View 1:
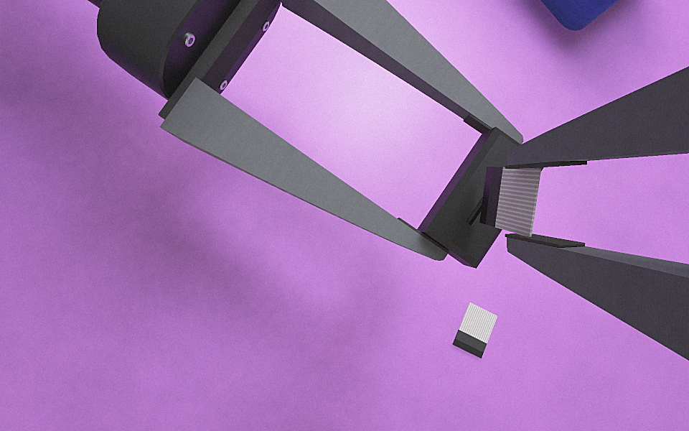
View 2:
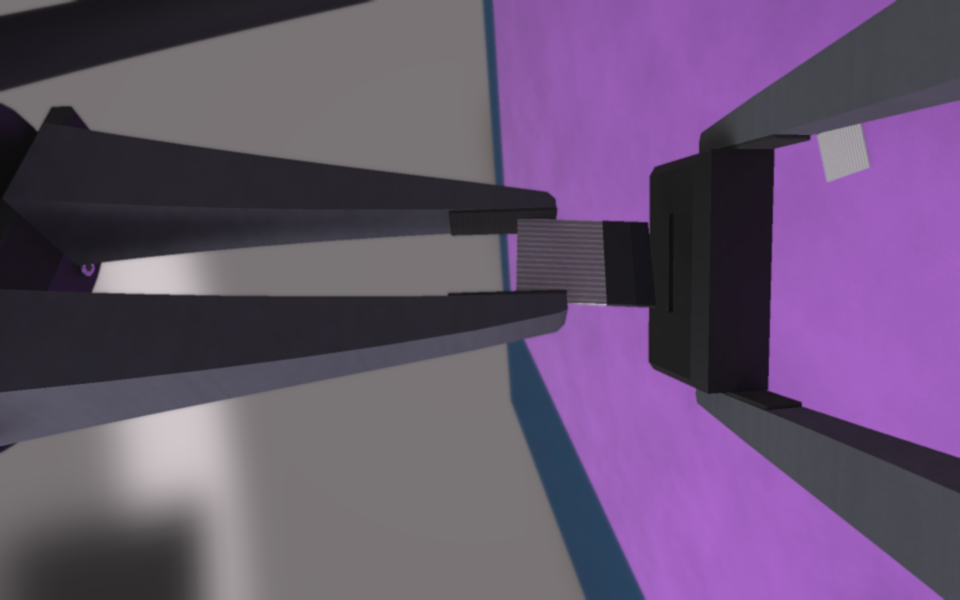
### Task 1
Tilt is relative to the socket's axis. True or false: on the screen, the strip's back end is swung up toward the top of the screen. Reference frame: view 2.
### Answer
True

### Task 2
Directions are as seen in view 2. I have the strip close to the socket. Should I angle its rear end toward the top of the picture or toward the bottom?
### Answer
Bottom

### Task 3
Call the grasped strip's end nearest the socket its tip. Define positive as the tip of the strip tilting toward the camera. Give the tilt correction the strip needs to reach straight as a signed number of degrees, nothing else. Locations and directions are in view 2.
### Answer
-10

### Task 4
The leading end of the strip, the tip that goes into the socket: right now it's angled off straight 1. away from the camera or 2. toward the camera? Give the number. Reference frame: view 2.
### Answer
2

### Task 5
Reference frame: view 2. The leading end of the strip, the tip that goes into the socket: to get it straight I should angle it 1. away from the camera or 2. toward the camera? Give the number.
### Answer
1

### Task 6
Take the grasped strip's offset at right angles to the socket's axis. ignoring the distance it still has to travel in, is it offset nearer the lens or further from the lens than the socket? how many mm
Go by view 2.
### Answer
nearer the lens, 3 mm
